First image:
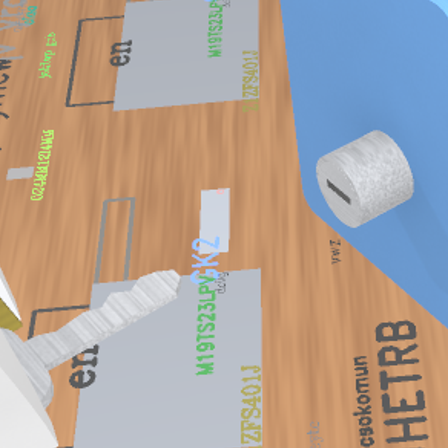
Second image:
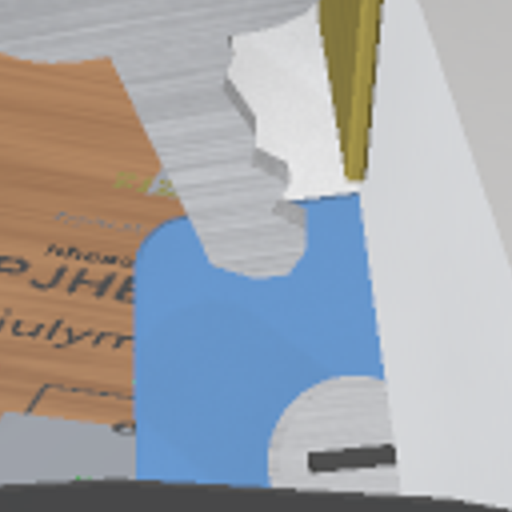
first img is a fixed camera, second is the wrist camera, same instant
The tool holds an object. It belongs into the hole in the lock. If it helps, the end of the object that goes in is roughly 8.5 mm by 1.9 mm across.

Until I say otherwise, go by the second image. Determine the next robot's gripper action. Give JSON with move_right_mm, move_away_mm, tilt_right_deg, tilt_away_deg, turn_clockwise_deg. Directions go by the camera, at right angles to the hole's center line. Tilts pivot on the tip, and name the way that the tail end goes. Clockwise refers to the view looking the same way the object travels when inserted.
{"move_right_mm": 0.0, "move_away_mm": 0.0, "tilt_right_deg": 1, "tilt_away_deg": -2, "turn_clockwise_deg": 0}
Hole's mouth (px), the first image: (338, 192)
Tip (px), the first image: (177, 276)
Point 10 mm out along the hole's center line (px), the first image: (300, 212)
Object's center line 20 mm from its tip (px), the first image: (92, 324)
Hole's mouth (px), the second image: (352, 458)
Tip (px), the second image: (271, 266)
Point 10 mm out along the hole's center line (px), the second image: (335, 417)
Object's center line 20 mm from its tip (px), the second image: (212, 133)
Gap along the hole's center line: 40.5 mm
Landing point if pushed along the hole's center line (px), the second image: (353, 458)
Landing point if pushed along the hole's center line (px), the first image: (338, 192)
